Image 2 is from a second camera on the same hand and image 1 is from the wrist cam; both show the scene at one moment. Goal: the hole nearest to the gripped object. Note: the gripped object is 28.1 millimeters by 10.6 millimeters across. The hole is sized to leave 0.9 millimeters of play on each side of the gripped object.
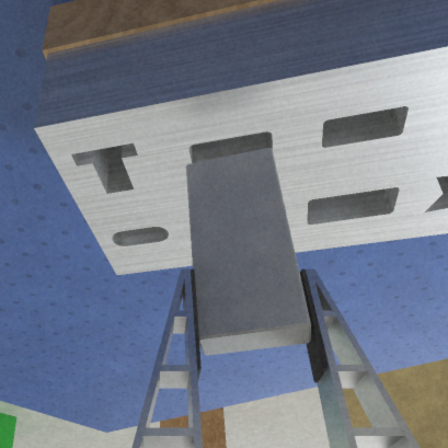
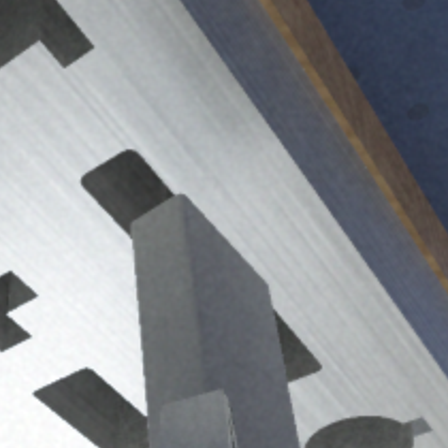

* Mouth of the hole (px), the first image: [230, 150]
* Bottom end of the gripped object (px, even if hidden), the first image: [229, 166]
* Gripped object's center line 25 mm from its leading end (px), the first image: [238, 223]
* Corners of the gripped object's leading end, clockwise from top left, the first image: [187, 164], [270, 147], [272, 168], [192, 184]
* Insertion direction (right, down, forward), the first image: [0.01, -0.85, 0.53]
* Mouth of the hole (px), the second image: [150, 215]
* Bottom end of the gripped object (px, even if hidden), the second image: [201, 254]
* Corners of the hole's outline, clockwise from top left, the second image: [75, 179], [132, 145], [220, 248], [165, 275]
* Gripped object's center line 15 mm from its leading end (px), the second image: [211, 319]
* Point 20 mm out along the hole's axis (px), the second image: [151, 292]
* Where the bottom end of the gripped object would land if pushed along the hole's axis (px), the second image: [197, 185]
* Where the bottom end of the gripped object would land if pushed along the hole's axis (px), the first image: [225, 129]

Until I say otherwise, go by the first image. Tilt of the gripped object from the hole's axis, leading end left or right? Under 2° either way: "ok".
ok

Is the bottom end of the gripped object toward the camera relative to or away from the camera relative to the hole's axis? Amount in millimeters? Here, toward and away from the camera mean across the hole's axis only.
Toward, 10.7 mm

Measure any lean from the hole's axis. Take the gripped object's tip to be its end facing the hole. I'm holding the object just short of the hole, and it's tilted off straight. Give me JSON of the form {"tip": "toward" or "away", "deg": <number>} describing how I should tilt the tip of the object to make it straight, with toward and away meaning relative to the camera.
{"tip": "toward", "deg": 3}

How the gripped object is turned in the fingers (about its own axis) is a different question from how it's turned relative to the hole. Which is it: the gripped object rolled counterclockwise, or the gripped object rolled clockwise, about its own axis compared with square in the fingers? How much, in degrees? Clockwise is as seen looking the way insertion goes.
Counterclockwise, 16°

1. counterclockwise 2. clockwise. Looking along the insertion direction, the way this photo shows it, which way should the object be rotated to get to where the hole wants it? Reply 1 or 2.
2

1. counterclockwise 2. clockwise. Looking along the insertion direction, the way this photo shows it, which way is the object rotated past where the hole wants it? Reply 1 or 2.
1

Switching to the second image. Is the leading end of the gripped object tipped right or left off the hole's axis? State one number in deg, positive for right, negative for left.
-3

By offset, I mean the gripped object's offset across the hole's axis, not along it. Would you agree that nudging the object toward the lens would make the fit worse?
Yes
